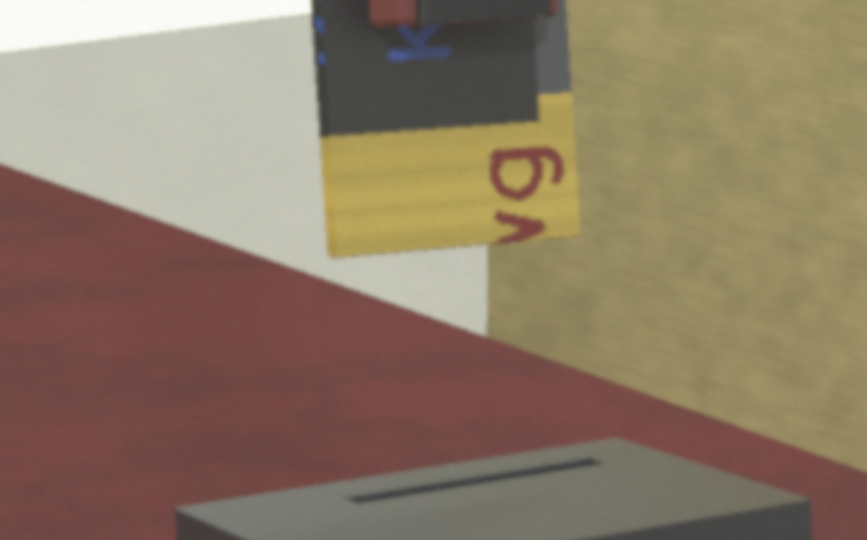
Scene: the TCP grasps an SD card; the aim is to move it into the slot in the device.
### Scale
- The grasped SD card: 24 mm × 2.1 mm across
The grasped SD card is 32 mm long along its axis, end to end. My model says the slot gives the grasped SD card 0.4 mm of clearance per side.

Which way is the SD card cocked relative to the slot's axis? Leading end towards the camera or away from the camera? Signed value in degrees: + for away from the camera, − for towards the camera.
-6
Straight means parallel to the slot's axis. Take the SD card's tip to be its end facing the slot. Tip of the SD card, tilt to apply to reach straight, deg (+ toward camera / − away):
-6°
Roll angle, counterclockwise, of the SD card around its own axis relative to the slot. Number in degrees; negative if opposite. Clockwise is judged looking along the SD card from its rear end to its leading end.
0
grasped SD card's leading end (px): [456, 247]
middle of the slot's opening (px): [476, 480]
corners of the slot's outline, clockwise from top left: [344, 497], [588, 458], [604, 463], [358, 503]
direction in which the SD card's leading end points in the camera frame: [0.06, 0.99, 0.09]
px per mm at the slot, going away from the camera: 2.4
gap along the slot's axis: 21.2 mm
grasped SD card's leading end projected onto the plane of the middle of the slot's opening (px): [467, 481]
